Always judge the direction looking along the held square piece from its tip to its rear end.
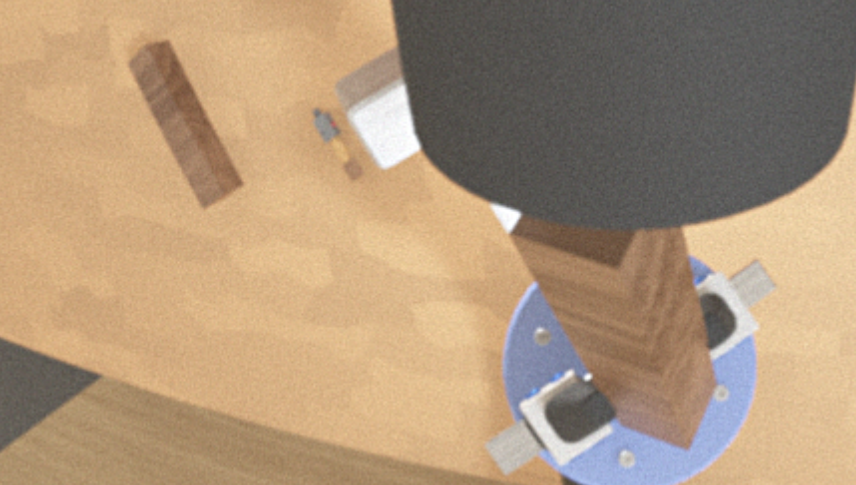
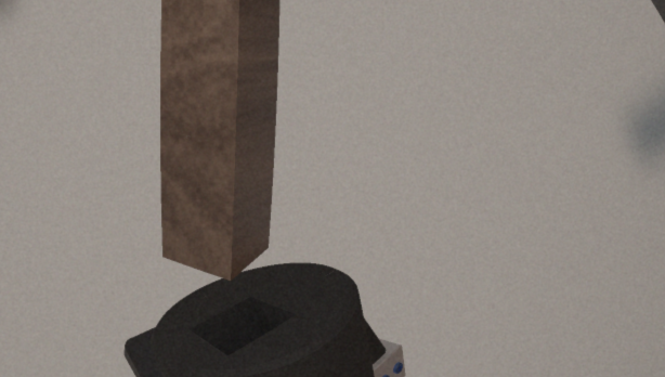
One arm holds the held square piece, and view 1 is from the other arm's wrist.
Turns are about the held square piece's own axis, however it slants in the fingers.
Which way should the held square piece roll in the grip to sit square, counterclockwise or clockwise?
Clockwise
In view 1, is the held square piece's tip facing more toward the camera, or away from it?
Toward
